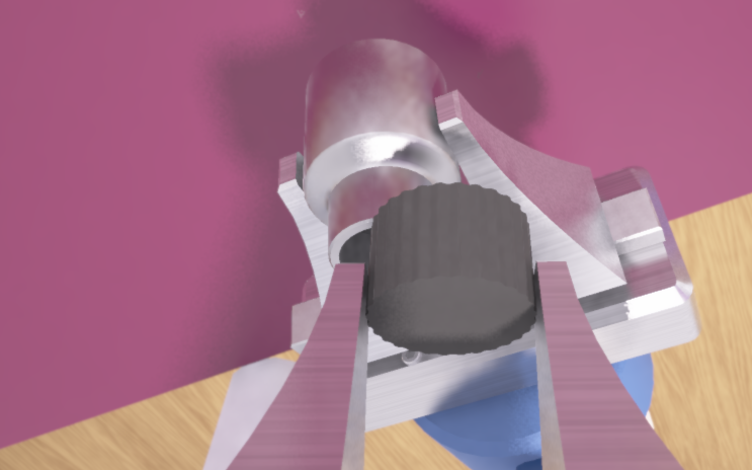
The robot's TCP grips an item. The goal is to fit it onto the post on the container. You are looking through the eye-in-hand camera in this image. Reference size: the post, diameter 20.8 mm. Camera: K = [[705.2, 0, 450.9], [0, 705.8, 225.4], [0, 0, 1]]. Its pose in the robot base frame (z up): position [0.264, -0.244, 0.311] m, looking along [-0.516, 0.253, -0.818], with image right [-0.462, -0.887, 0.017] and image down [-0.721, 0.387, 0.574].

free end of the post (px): [387, 256]
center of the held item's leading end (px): [450, 230]
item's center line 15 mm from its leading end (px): [451, 310]
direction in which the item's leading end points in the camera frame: [-0.01, -0.82, 0.57]
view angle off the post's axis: 53°
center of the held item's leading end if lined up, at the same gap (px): [387, 266]
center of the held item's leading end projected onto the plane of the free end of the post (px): [448, 220]
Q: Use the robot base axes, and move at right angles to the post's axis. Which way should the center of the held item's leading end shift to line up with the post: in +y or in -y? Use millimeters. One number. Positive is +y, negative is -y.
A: +14
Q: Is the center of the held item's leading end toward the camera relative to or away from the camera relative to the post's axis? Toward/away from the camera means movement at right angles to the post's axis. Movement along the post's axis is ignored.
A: toward
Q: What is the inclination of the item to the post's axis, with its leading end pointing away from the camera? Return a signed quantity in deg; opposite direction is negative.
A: -4
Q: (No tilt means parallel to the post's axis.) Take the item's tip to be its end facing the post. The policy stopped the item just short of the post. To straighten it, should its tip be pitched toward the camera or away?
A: Its tip should be pitched away from the camera.
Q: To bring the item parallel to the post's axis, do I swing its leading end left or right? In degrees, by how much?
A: left, 6°
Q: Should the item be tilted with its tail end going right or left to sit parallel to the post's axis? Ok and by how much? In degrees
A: right, 6°
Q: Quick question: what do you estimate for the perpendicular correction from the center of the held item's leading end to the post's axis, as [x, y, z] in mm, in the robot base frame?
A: [-2.5, 13.7, -1.4]
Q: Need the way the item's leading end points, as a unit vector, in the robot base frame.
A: [0.30, -0.16, -0.94]
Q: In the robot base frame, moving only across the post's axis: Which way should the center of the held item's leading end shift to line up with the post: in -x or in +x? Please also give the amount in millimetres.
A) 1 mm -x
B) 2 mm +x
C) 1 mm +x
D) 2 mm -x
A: D
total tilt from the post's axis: 7°
